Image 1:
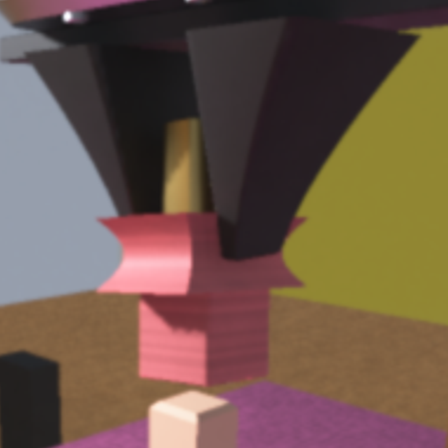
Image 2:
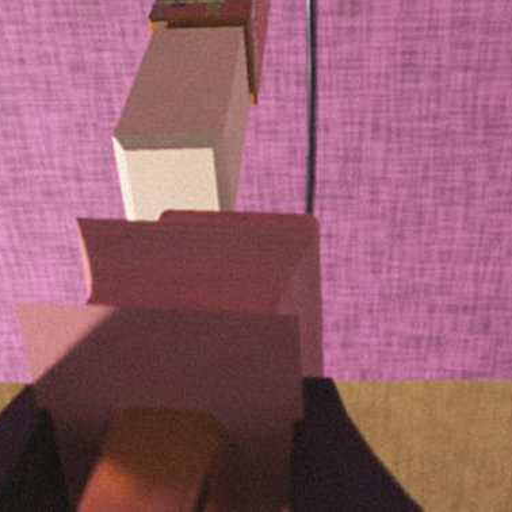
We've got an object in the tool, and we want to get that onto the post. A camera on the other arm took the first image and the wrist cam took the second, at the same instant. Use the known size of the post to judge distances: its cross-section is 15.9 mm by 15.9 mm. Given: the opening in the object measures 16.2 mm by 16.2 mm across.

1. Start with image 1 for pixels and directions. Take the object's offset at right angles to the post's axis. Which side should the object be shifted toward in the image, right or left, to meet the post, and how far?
Left, 2 mm

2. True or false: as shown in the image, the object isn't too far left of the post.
True

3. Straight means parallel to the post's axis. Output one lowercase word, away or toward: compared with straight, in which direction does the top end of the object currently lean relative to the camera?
away

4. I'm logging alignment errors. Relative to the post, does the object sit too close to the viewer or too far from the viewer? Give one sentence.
It sits too close to the viewer.

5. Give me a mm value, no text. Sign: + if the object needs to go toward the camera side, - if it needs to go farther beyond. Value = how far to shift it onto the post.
-13

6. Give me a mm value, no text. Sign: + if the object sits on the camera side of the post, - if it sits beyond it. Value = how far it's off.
13
